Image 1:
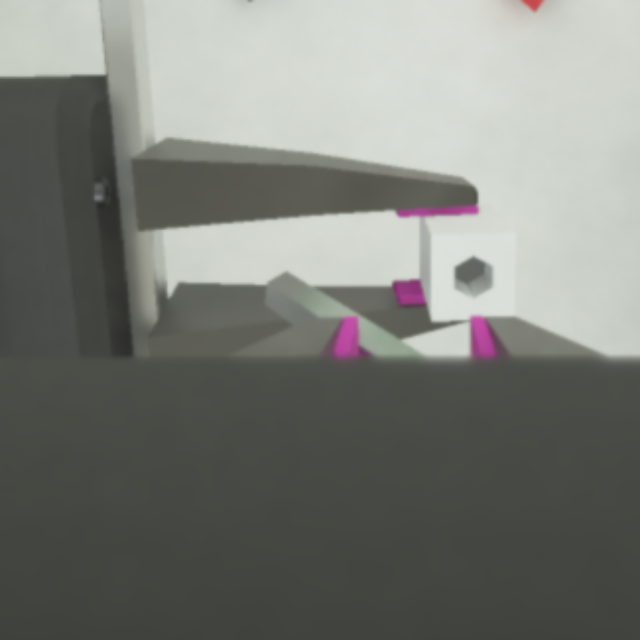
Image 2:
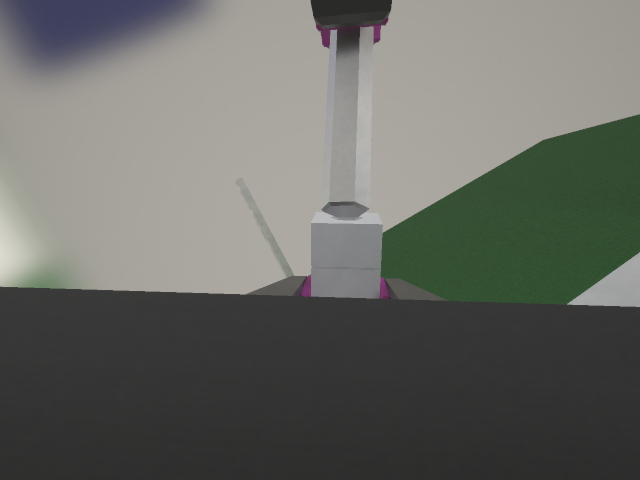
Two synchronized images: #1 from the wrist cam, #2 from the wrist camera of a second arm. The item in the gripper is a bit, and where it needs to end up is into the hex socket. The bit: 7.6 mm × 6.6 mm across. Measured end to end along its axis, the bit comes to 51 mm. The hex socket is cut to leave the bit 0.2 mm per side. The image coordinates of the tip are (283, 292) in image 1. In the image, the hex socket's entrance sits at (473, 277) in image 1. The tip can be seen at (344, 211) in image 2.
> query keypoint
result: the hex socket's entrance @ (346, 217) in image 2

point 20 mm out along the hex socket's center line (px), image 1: (492, 314)
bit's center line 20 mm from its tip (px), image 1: (336, 328)
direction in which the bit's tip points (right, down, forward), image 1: [-0.47, -0.20, 0.86]
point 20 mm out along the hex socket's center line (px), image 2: (348, 130)
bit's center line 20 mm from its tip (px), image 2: (349, 97)
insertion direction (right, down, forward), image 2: [-0.01, 0.97, 0.24]
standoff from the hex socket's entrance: 6.9 mm
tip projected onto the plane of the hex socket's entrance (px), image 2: (344, 255)
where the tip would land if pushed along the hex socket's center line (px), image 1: (286, 280)
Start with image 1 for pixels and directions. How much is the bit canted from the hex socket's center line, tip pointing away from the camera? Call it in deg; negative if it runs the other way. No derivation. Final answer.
-3
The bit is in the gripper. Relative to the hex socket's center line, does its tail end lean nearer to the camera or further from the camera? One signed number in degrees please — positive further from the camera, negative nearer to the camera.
3
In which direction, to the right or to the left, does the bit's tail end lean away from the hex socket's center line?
right
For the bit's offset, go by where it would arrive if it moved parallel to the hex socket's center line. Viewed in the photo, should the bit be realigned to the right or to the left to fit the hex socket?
Right
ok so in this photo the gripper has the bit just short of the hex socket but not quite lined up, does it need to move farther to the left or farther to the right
farther to the right
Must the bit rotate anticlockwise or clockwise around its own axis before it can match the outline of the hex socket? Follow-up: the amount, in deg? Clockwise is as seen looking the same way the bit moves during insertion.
anticlockwise, 9°
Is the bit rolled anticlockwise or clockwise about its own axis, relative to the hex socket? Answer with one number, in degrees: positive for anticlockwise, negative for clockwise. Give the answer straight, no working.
-9
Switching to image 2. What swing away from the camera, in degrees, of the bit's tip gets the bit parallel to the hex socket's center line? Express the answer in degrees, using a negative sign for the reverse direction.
28
